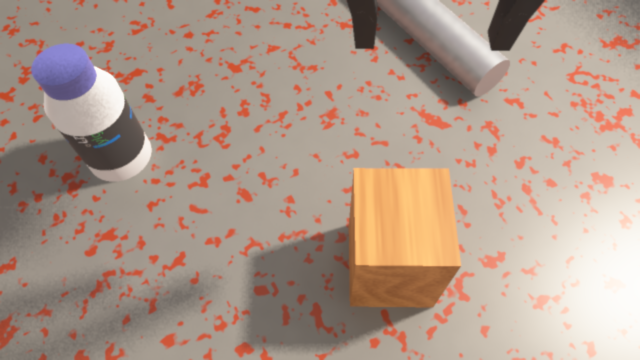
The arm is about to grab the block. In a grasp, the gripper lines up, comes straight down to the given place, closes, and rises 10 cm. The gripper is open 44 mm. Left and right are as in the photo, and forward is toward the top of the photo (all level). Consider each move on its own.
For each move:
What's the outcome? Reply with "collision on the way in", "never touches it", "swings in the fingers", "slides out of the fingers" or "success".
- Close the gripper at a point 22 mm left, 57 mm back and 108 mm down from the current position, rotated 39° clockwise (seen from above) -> slides out of the fingers
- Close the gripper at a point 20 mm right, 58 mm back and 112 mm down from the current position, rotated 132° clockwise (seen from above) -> slides out of the fingers
